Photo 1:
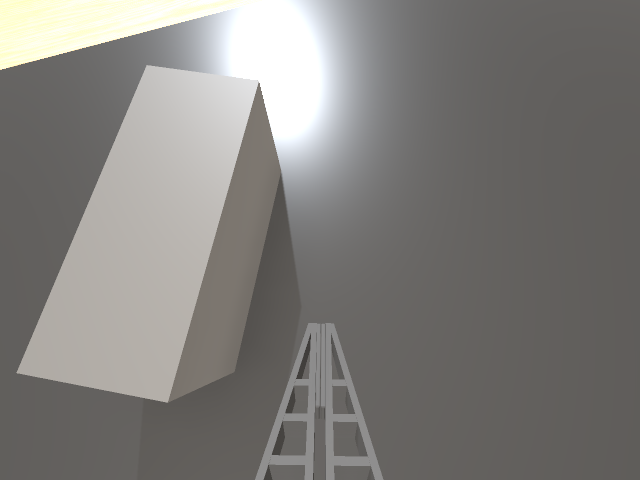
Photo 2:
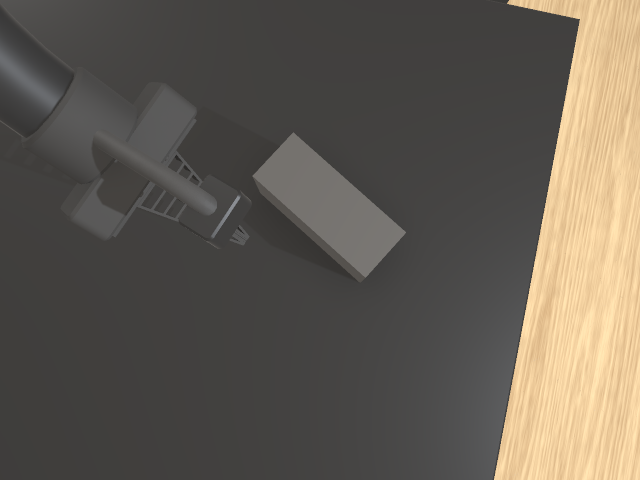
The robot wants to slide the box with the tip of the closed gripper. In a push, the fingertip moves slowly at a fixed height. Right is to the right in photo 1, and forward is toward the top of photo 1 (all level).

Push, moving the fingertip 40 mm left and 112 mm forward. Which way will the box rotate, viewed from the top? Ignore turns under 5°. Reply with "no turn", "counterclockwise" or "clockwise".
counterclockwise

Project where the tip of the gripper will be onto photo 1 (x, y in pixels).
(238, 92)

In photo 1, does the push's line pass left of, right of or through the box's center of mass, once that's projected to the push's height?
Right of it

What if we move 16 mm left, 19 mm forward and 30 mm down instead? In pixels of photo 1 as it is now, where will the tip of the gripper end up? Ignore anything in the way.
(288, 291)
